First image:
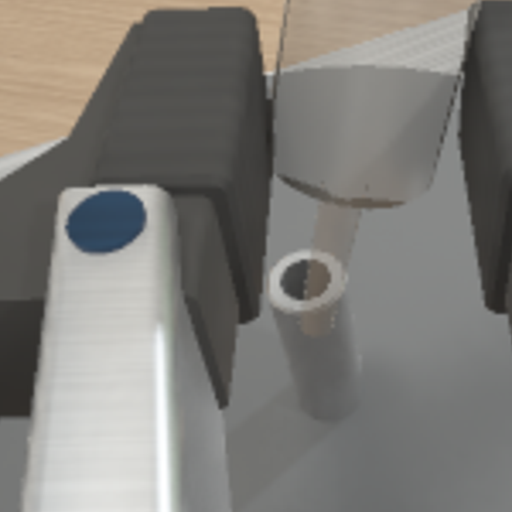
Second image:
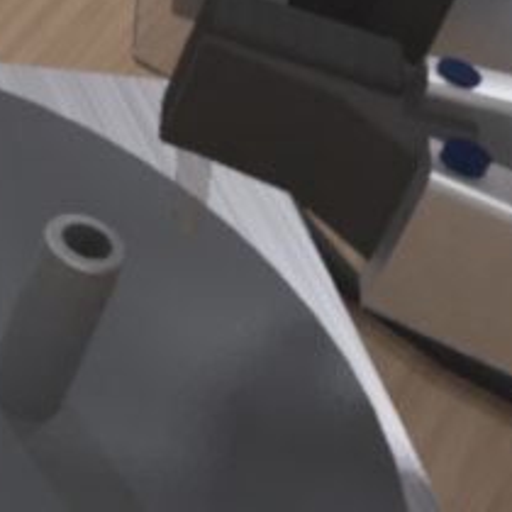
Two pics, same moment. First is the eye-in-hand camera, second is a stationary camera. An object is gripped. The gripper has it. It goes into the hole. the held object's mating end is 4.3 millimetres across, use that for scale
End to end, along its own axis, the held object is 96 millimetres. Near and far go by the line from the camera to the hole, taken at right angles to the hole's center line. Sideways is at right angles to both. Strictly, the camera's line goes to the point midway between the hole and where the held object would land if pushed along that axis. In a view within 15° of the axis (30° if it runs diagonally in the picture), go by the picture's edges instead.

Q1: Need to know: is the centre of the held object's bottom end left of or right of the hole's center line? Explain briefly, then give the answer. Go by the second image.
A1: Bottom at (188, 227), hole at (87, 241)
Gap along the axis ≈ 5.2 mm
Pushed straight in, it lands at (173, 259)
Its miss has a component of 86.3 px right
Scale that way ≈ 9.1 px/mm
Offset = 86.3 / 9.1 = 9.5 mm
Answer: Right
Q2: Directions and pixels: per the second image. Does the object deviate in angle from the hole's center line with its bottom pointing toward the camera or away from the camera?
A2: Toward
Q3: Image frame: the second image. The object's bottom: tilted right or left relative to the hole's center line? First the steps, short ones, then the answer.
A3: Bottom at (188, 227)
10 mm back along its center line: (195, 148)
If it were straight, that would be at (216, 165)
The difference has a component of 26.0 px left
At about 9.39 px/mm, that's 26.0 / 9.39 = 2.8 mm
Its tail end leans asin(2.8 / 10) = 16° that way, so its bottom points right
Answer: Right
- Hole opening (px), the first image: (305, 279)
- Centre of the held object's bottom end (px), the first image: (315, 325)
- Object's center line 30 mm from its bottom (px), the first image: (368, 68)
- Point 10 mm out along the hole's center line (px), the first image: (292, 224)
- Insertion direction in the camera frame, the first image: [0.08, 0.73, 0.68]
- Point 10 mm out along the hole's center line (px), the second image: (113, 179)
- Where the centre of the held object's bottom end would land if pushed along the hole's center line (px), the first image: (321, 351)
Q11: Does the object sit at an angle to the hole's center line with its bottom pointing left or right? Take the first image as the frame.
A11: Left
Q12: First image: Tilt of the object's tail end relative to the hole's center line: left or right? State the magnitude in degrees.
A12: Right, 18°
